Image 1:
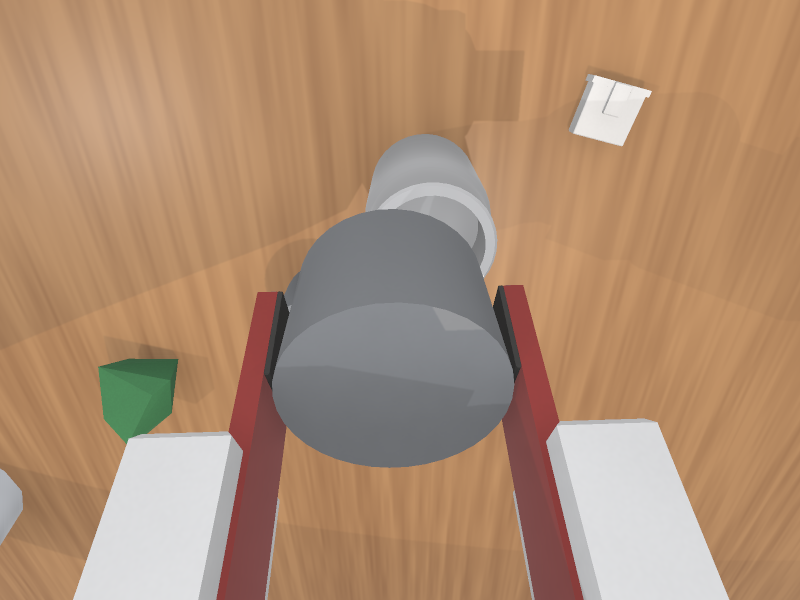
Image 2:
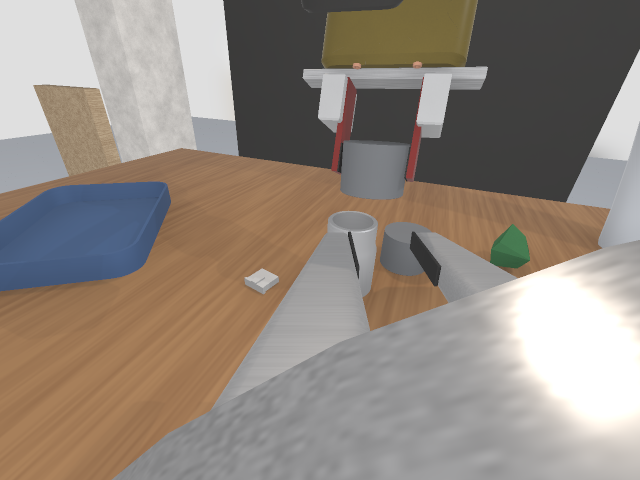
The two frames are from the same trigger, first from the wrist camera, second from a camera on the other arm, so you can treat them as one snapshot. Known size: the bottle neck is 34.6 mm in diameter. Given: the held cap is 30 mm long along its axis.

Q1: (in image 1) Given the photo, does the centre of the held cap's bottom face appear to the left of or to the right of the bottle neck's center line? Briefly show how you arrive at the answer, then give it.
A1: Leading end at (390, 291), bottle neck at (431, 248)
Gap along the axis ≈ 21.9 mm
Pushed straight on, it lands at (393, 250)
Its miss has a component of 38.0 px to the left
Scale that way ≈ 3.82 px/mm
Offset = 38.0 / 3.82 = 9.9 mm
Final answer: left
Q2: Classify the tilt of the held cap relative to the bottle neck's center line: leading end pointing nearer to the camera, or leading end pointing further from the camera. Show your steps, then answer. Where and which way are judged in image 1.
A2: Leading end at (390, 291)
30 mm back along its center line: (393, 396)
If it were straight, that would be at (386, 380)
The difference has a component of 16.9 px further from the camera
At about 4.66 px/mm, that's 16.9 / 4.66 = 3.6 mm
Its tail end leans asin(3.6 / 30) = 7° that way, so its leading end points nearer to the camera
Final answer: nearer
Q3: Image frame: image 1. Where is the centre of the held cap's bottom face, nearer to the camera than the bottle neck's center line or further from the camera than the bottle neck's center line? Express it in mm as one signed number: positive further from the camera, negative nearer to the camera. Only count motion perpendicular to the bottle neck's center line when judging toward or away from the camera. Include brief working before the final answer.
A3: Image 1: leading end at (390, 291), bottle neck at (431, 248)
Image 2: leading end at (371, 192), bottle neck at (352, 220)
Let g be the gap along the axis, d the offset away from image 1's camera, and s the offset to the right in image 1
s ≈ -9.9 mm
In image 1 it looks 8.2 mm out along the axis: 0.41 g + 0.91 d + 0.09 s = 8.2
In image 2 it looks 19.2 mm out along the axis: 0.91 g + 0.41 d + 0.08 s = 19.2
Solving: g = 21.9 mm, d = 0.1 mm
Final answer: 0.1
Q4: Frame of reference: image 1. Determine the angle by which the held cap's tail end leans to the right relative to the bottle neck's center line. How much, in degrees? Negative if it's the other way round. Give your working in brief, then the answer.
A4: Leading end at (390, 291)
30 mm back along its center line: (393, 396)
If it were straight, that would be at (386, 380)
The difference has a component of 6.5 px to the right
At about 6.02 px/mm, that's 6.5 / 6.02 = 1.1 mm
Its tail end leans asin(1.1 / 30) = 2° that way, so its leading end points to the left
Final answer: 2
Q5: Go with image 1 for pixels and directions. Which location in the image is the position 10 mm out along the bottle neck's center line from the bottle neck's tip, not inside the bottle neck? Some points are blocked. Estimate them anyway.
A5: (433, 265)
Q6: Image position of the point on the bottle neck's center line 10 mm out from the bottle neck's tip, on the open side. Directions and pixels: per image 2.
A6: (354, 206)
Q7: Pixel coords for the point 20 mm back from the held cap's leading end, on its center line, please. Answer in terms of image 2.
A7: (374, 160)
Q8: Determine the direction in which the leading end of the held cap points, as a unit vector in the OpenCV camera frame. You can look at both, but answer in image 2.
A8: [-0.04, 0.92, 0.38]
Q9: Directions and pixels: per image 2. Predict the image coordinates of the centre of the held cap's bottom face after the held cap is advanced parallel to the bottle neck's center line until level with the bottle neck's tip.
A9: (367, 222)
